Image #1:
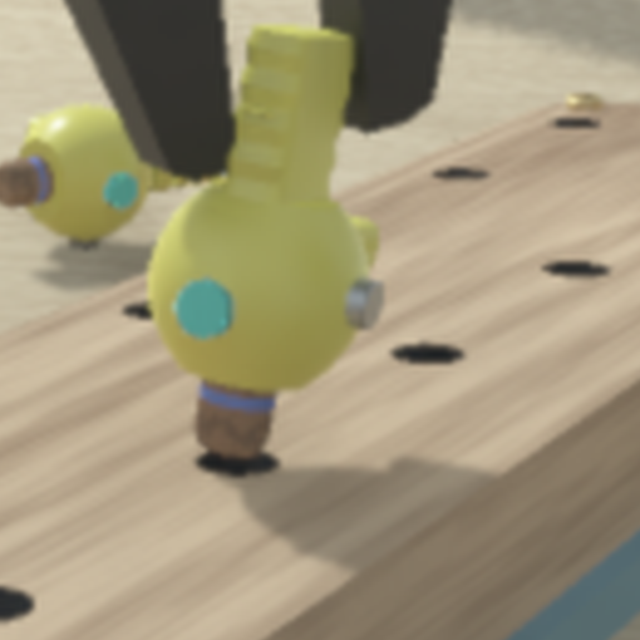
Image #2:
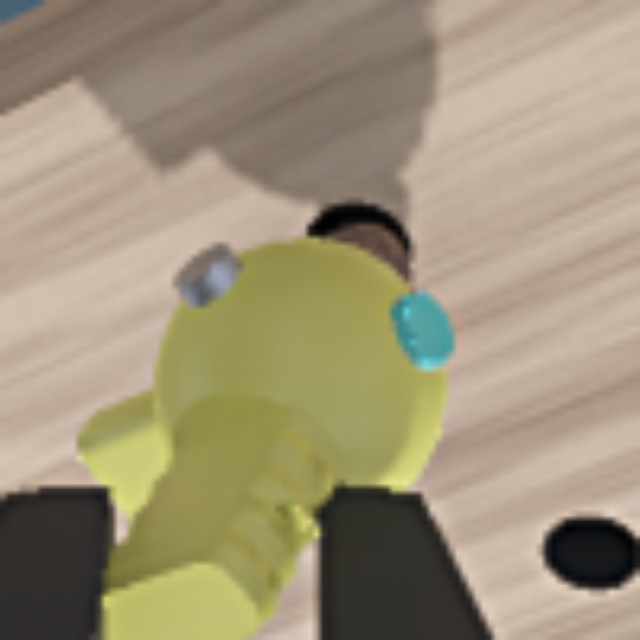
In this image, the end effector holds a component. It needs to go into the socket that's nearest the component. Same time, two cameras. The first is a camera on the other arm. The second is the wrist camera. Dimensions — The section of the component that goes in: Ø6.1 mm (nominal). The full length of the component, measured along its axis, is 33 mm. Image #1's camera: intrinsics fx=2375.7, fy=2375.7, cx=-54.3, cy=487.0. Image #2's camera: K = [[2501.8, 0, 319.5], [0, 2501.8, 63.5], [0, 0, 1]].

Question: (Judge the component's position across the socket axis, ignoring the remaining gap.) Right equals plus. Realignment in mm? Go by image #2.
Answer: -1 mm
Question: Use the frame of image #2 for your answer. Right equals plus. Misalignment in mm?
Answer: 1 mm
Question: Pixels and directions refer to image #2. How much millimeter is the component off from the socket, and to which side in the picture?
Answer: 1 mm to the right
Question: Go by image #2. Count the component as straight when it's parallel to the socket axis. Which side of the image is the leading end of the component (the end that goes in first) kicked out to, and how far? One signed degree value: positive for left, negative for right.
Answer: -10.3°
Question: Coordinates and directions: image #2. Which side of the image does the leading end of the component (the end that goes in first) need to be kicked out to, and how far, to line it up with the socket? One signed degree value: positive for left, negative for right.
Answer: 10.3°
